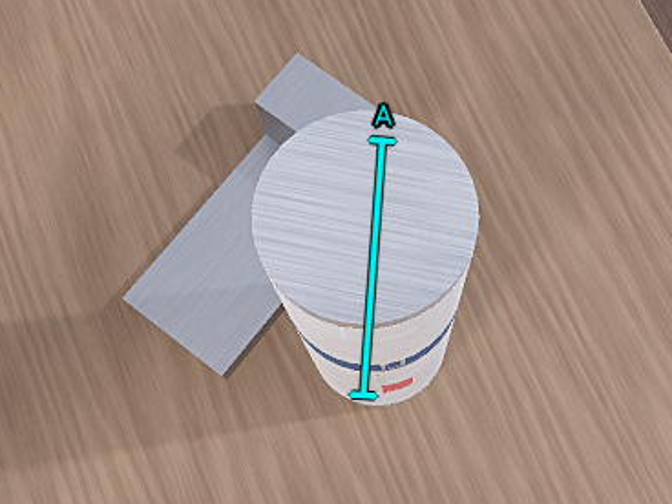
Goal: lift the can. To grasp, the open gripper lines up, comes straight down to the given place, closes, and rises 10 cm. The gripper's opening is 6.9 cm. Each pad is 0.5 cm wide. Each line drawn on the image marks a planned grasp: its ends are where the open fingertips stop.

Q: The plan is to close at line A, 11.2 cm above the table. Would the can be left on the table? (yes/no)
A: no
